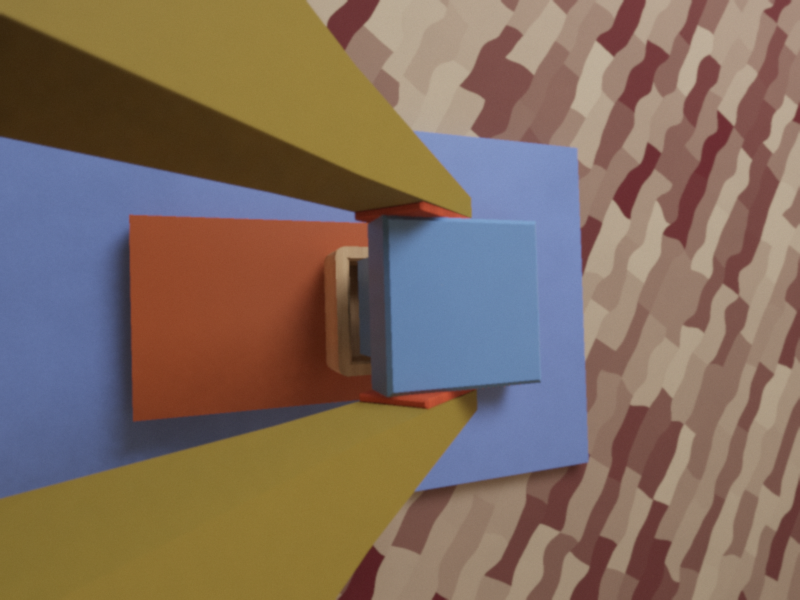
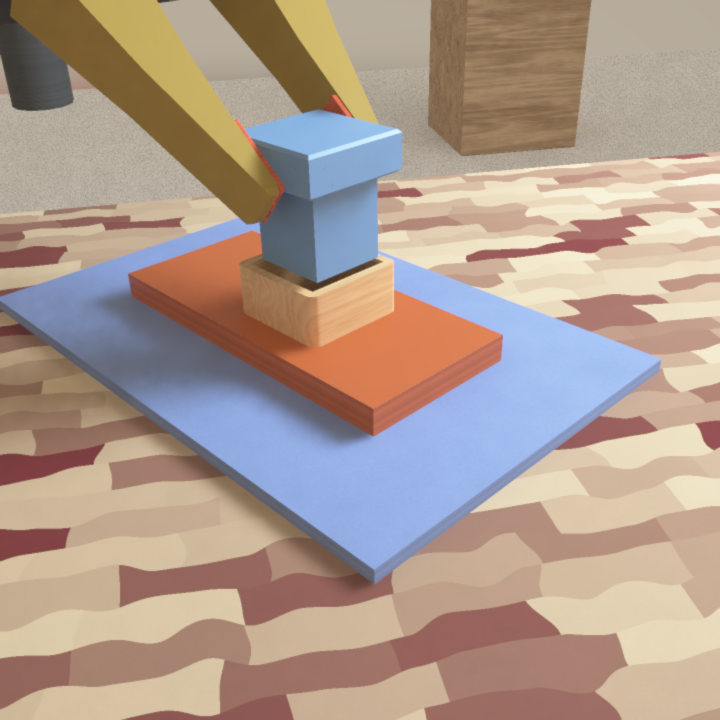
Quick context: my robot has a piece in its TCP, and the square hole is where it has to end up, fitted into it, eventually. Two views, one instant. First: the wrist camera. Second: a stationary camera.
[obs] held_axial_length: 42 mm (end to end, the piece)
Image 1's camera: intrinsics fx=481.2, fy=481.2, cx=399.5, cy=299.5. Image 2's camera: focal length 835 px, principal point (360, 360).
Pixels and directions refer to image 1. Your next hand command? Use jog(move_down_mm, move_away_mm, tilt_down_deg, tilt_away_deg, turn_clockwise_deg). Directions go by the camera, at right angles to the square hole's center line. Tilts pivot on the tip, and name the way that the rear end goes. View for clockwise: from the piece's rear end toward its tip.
jog(1.1, -0.7, 0, 0, 0)
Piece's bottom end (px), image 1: (402, 306)
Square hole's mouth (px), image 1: (398, 309)
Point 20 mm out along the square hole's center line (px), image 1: (424, 309)
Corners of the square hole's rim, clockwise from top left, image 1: (349, 260), (441, 261), (444, 355), (352, 362)
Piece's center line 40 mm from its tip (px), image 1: (464, 303)
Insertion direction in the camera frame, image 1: [-0.34, 0.03, 0.94]
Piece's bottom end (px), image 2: (320, 258)
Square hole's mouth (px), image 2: (316, 262)
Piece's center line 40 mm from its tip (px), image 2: (314, 136)
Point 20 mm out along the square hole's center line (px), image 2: (313, 204)
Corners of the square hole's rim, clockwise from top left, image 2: (253, 263), (320, 238), (380, 261), (312, 290)
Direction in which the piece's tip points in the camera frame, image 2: [0.02, 0.86, 0.51]
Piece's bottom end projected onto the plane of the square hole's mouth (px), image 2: (320, 262)
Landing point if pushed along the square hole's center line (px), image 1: (400, 306)

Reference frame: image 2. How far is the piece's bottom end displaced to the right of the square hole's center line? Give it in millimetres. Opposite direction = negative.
+1.3

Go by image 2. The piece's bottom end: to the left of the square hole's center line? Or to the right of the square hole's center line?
Right
